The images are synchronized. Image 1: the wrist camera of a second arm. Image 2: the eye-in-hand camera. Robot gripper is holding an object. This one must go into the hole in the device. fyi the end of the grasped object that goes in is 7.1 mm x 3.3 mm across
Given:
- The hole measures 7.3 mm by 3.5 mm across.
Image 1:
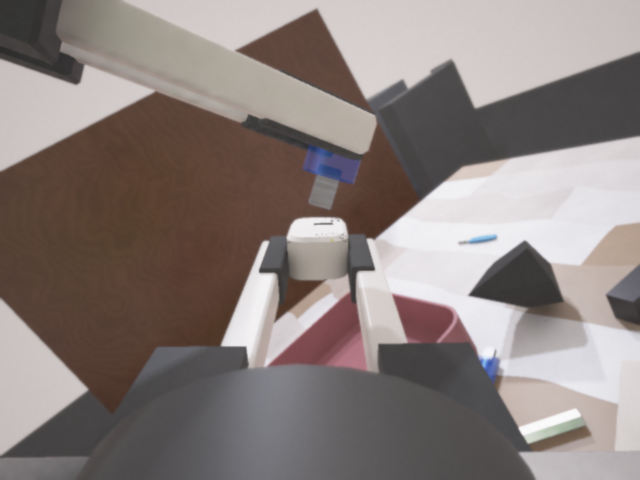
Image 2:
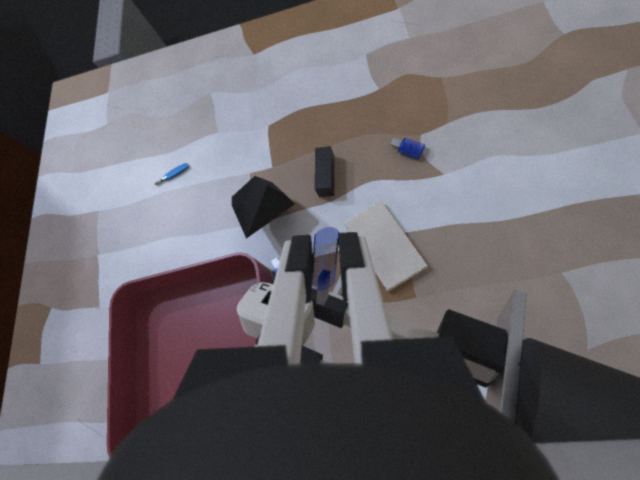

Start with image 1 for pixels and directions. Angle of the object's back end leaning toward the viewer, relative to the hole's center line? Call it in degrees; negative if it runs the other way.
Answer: -0.4

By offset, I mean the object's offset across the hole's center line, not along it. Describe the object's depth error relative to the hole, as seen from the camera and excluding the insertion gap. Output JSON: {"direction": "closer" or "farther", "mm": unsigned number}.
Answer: {"direction": "closer", "mm": 30.0}

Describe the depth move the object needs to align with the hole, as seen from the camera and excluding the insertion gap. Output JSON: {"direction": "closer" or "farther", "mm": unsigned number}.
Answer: {"direction": "farther", "mm": 30.0}

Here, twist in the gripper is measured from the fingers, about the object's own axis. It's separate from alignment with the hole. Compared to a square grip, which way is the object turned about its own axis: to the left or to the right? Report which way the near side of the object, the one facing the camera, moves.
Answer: left

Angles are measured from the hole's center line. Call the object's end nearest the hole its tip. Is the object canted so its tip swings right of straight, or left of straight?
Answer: Left

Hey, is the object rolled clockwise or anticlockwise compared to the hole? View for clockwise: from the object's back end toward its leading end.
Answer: anticlockwise

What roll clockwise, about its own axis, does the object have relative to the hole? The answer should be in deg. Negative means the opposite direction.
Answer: -7.8
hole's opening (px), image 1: (323, 223)
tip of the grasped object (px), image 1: (319, 205)
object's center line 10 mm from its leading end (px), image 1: (328, 176)
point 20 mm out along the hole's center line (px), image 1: (322, 175)
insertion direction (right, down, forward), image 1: [0.02, 0.97, 0.26]
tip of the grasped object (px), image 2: (322, 300)
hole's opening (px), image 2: (268, 297)
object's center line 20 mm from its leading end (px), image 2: (325, 259)
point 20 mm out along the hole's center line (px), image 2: (261, 269)
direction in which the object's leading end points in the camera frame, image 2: [-0.06, 0.90, 0.42]
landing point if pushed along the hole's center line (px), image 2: (324, 318)
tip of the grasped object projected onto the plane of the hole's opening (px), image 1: (320, 244)

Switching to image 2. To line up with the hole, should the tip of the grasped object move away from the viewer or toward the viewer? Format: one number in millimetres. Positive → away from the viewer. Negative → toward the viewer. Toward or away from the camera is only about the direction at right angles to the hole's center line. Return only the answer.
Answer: 18.4

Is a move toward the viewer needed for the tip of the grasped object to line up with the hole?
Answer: no

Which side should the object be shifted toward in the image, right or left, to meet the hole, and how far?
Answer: Left, 23.7 mm

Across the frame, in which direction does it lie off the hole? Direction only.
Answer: right
